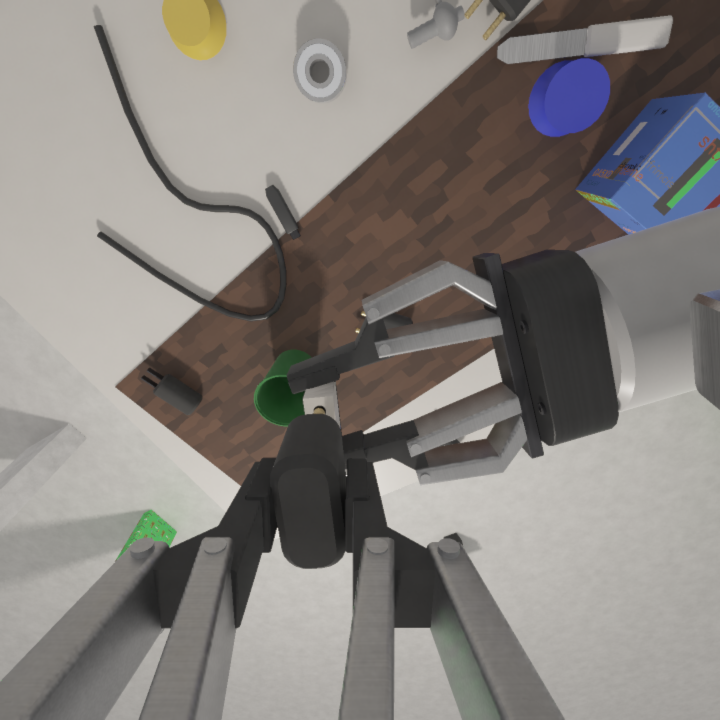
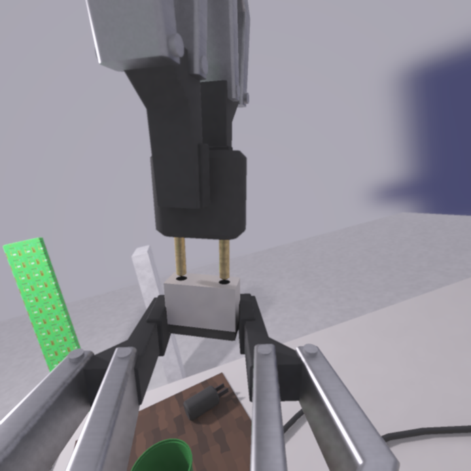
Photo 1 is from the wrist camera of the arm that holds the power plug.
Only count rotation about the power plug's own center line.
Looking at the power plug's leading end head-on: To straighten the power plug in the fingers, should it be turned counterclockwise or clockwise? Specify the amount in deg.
Counterclockwise, 6°
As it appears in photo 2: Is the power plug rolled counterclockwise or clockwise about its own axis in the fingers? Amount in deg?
Counterclockwise, 6°
